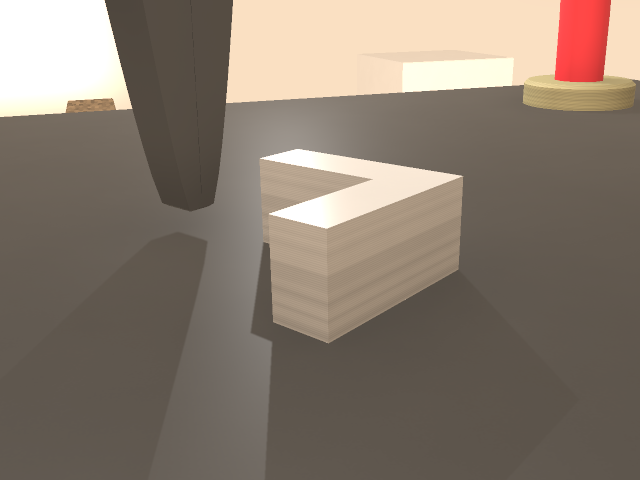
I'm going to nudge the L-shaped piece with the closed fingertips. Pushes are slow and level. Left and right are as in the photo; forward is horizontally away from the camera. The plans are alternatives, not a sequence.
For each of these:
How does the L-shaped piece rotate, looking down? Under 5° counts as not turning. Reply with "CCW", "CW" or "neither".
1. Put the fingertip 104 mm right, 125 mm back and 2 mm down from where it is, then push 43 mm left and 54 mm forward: CW
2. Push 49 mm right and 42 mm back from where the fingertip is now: neither
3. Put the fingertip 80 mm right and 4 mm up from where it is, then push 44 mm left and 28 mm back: CCW
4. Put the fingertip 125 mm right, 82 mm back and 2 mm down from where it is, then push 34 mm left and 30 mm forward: CCW
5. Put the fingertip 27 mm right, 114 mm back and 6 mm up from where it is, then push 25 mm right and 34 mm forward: neither
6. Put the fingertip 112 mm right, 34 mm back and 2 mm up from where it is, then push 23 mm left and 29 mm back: CW
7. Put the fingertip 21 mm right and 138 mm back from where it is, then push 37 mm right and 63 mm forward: neither
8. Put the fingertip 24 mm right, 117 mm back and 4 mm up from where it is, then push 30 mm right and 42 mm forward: neither
